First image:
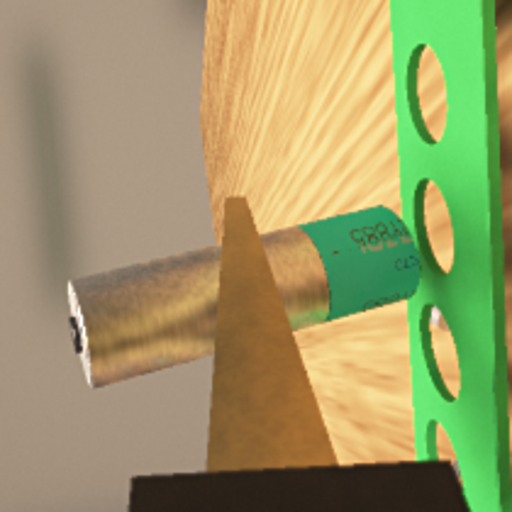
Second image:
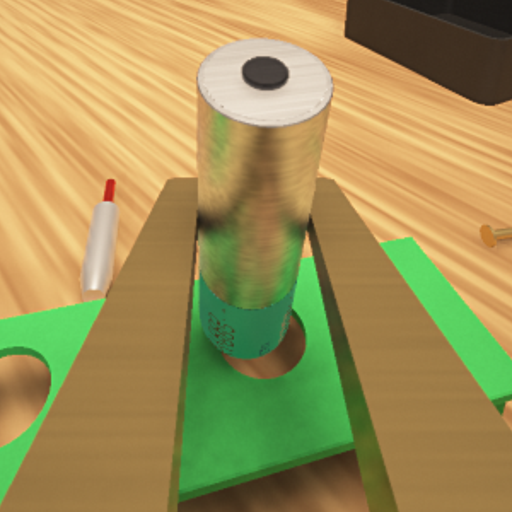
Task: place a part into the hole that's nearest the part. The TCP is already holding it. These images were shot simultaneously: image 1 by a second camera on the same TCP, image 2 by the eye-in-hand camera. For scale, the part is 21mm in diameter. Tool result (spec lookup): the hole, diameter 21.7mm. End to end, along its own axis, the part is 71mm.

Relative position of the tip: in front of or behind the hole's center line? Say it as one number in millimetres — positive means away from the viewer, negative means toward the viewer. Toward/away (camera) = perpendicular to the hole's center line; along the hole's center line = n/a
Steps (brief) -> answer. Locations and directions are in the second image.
The second image: tip at (244, 309), hole at (261, 333)
The first image: tip at (392, 251), hole at (431, 227)
Let g be the gap along the axis, d the offset away from the second image's camera, and s the offset to the right in the second image
s ≈ -4.1 mm
In the second image it looks 4.4 mm out along the axis: 0.62 g + 0.78 d + 0.02 s = 4.4
In the first image it looks 9.1 mm out along the axis: 0.94 g + 0.27 d - 0.21 s = 9.1
Solving: g = 9.2 mm, d = -1.6 mm
Final answer: -1.6

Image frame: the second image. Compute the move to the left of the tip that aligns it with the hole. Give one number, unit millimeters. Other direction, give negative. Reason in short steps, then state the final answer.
Tip at (244, 309), hole at (261, 333)
Gap along the axis ≈ 9.2 mm
Pushed straight in, it lands at (243, 338)
Its miss has a component of 17.4 px to the left
Scale that way ≈ 4.19 px/mm
Offset = 17.4 / 4.19 = 4.2 mm
Final answer: -4.2

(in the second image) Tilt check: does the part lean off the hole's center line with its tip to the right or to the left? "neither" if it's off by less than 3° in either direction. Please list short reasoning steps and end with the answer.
Tip at (244, 309)
50 mm back along its center line: (257, 163)
If it were straight, that would be at (248, 120)
The difference has a component of 10.8 px to the right
At about 5.35 px/mm, that's 10.8 / 5.35 = 2.0 mm
Its back end leans asin(2.0 / 50) = 2° that way, so its tip points to the left
Final answer: neither

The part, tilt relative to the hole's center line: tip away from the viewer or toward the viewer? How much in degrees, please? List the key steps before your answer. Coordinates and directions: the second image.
Tip at (244, 309)
50 mm back along its center line: (257, 163)
If it were straight, that would be at (248, 120)
The difference has a component of 35.9 px toward the viewer
At about 2.99 px/mm, that's 35.9 / 2.99 = 12.0 mm
Its back end leans asin(12.0 / 50) = 14° that way, so its tip points away from the viewer
Final answer: 14° away
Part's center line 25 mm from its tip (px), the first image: (289, 278)
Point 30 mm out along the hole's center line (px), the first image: (296, 243)
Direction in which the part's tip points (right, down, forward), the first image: [0.95, -0.18, 0.26]
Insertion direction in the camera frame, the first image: [0.99, -0.11, 0.03]
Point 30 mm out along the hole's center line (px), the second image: (264, 233)
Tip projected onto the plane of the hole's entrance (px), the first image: (433, 246)
